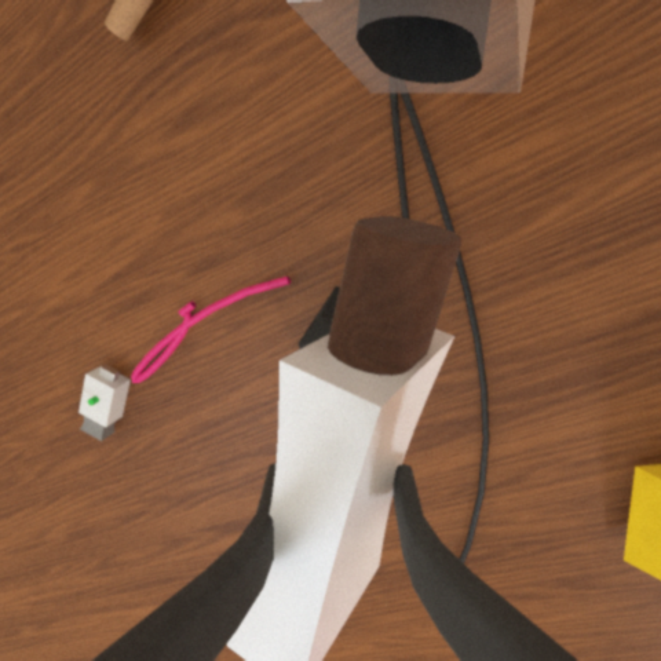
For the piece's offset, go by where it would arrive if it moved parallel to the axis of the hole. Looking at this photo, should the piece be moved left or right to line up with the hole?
It should be moved left.

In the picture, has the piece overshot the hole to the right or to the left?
It has overshot to the right.

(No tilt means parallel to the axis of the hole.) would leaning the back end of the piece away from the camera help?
no

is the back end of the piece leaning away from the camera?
yes

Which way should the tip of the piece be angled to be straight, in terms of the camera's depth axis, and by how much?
Away from the camera, 12°

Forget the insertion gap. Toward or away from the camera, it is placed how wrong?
Too much toward the camera

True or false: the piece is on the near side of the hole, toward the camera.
True

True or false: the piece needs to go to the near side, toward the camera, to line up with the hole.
False

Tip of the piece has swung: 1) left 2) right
2
